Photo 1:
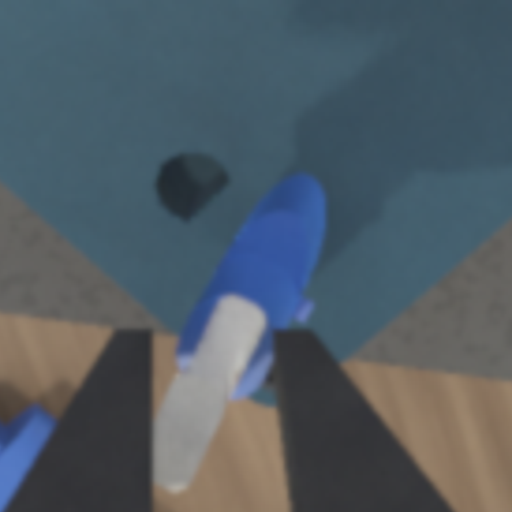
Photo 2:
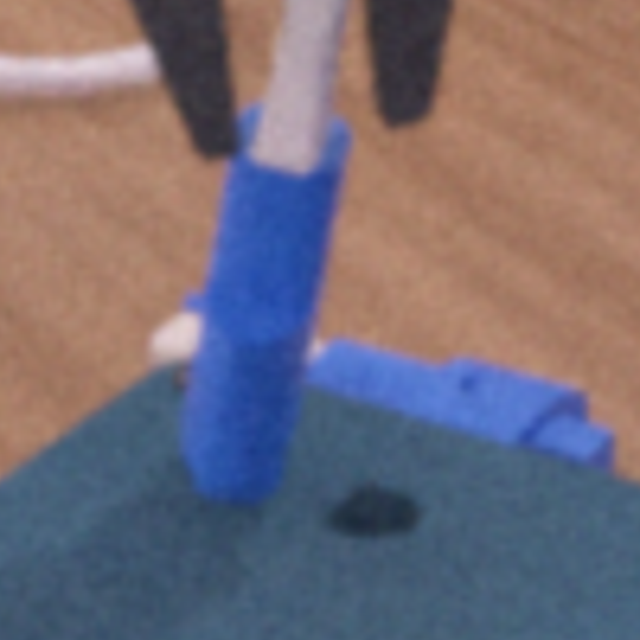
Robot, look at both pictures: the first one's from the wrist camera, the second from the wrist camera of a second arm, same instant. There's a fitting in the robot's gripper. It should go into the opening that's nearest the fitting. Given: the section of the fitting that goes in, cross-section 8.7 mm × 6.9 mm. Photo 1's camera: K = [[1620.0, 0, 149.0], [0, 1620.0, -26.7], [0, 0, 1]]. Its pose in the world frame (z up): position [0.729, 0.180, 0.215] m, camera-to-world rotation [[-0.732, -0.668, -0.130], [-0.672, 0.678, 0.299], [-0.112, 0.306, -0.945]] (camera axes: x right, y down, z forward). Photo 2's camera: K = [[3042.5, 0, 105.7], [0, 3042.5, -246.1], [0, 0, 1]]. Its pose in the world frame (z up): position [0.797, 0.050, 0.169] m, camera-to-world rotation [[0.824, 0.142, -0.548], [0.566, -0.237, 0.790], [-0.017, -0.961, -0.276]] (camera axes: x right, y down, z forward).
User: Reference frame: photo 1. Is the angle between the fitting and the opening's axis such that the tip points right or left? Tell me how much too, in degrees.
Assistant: right, 9°
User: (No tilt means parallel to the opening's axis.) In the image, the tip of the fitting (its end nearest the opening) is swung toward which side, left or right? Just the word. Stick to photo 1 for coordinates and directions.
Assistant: right
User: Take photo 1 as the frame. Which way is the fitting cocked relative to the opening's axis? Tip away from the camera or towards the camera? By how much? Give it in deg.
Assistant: away, 7°
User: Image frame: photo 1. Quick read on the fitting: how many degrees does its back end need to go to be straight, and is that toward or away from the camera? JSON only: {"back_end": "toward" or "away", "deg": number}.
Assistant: {"back_end": "away", "deg": 7}
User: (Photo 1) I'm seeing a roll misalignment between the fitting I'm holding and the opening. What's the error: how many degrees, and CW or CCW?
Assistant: 21° CCW
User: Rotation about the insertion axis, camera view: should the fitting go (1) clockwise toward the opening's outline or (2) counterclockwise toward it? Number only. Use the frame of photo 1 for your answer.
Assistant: 1
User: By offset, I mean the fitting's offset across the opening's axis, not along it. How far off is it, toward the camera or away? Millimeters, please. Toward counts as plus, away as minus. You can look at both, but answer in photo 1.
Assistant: -5 mm
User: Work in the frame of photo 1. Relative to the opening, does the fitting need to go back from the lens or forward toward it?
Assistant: Forward toward the lens, 5 mm.
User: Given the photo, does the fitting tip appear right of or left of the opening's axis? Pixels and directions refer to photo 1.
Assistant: right
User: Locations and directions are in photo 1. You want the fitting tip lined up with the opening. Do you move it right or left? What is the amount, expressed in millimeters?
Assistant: left, 12 mm
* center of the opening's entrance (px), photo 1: (192, 187)
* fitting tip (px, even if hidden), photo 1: (281, 242)
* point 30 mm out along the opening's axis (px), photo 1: (168, 310)
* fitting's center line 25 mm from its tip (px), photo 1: (242, 316)
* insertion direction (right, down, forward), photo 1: [0.11, -0.31, 0.95]
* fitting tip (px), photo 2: (230, 473)
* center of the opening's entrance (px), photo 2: (369, 508)
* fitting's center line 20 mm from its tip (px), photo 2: (266, 278)
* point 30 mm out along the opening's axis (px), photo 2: (372, 185)
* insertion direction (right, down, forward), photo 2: [0.02, 0.96, 0.28]
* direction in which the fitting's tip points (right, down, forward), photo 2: [-0.14, 0.91, 0.39]
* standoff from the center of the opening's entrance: 1 mm
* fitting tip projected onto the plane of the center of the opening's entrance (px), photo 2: (230, 483)
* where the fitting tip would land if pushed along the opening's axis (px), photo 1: (281, 238)
